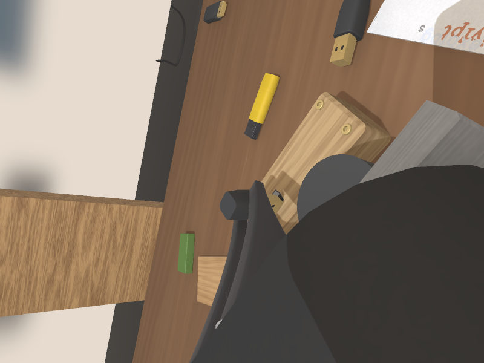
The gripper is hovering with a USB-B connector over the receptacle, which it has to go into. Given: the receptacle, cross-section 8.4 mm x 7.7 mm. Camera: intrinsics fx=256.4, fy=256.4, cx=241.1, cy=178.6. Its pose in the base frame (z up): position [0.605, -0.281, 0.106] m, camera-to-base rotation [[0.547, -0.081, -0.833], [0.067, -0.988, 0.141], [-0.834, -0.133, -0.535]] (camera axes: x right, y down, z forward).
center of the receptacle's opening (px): [275, 200]
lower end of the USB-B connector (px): [275, 203]
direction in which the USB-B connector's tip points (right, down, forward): [0.77, 0.03, 0.64]
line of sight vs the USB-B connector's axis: 42.8°
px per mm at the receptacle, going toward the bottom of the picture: 2.0
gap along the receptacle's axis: 2 mm
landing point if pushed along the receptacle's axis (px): [277, 203]
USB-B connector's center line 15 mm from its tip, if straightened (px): [250, 200]
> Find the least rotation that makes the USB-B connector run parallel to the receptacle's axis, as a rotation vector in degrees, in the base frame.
[-6, -7, 0]
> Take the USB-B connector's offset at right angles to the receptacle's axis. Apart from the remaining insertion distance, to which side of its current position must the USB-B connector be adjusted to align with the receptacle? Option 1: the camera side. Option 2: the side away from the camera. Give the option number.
2
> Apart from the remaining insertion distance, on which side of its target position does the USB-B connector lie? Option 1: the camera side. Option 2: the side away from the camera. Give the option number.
1
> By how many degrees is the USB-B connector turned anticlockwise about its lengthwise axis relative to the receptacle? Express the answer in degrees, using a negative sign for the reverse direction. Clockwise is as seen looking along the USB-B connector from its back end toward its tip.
+5.3
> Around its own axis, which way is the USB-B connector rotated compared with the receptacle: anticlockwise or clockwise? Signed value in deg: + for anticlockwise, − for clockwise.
+5.3
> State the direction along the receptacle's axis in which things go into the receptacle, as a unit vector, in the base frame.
[0.00, 0.00, -1.00]
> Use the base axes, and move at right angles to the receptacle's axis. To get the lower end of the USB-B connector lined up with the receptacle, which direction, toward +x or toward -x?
-x
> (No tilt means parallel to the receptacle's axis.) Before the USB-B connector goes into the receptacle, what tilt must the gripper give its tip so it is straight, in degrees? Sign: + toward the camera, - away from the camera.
+7.2°
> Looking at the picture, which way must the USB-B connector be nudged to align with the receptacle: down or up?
Up
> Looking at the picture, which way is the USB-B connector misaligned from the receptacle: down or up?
Down
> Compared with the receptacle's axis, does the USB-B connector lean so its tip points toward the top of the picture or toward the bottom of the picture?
up
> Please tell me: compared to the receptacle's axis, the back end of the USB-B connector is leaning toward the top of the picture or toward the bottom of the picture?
down
